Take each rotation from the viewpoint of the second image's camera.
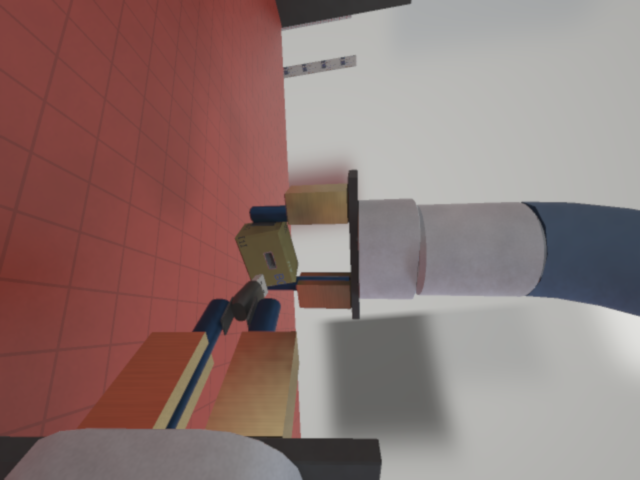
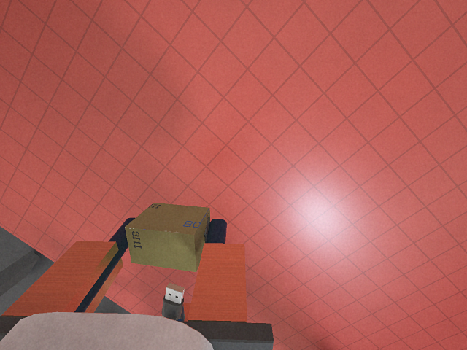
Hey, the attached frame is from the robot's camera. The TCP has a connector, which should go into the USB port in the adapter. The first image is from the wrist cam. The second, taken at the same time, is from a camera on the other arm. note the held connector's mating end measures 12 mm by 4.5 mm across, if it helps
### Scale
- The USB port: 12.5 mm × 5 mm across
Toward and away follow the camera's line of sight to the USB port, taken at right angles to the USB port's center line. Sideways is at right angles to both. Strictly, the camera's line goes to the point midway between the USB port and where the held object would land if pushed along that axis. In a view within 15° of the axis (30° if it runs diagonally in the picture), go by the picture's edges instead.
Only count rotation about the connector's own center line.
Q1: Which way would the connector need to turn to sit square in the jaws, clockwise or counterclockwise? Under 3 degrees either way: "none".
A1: Counterclockwise

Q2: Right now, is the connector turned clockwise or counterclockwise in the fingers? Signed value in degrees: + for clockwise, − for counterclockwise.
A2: 11
